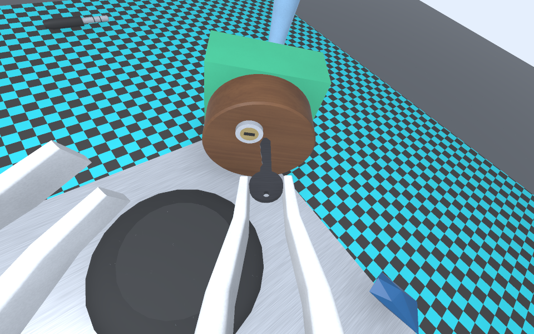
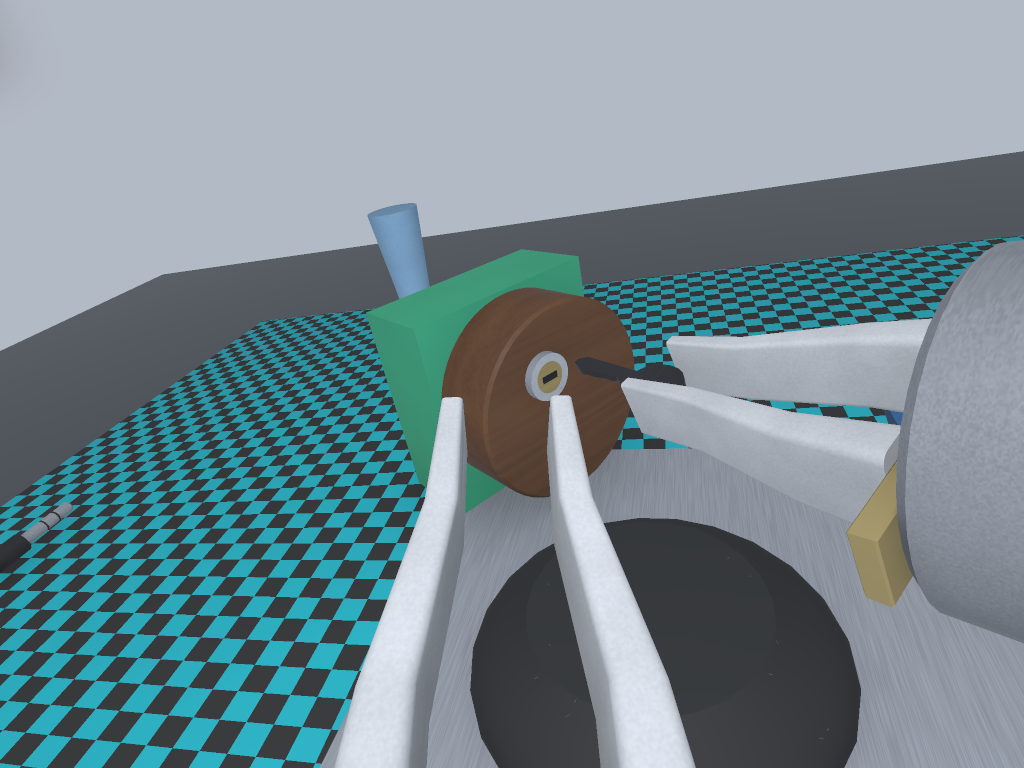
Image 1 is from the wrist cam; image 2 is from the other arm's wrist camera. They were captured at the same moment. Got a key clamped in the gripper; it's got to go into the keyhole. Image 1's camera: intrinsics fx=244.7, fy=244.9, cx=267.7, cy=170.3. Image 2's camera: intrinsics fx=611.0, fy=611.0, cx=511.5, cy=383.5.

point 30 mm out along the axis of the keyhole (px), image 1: [248, 167]
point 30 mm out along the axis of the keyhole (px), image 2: [604, 396]
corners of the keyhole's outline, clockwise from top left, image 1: [244, 132], [255, 133], [254, 136], [243, 134]
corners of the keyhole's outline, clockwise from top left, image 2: [542, 377], [556, 369], [557, 376], [543, 384]
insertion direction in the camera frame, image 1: [-0.02, -0.83, 0.56]
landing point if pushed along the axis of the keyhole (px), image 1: [265, 133]
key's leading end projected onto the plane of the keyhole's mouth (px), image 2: [568, 360]
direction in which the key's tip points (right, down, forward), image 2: [-0.63, -0.24, 0.74]
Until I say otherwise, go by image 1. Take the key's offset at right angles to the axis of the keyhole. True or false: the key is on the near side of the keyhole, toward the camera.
True
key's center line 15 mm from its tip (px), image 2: [604, 371]
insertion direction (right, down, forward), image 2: [-0.63, -0.24, 0.74]
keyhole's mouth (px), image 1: [249, 134]
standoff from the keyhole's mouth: 5.4 mm
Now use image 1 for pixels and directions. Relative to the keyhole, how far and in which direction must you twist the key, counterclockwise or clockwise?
Twist it 11.8° clockwise.
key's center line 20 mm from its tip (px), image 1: [265, 161]
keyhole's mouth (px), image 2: [550, 377]
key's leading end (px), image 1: [265, 139]
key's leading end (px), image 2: [577, 362]
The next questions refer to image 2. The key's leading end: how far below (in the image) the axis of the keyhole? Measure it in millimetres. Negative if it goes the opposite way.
-9.0
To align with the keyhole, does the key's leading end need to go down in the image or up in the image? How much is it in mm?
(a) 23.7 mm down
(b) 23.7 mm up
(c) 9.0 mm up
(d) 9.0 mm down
d
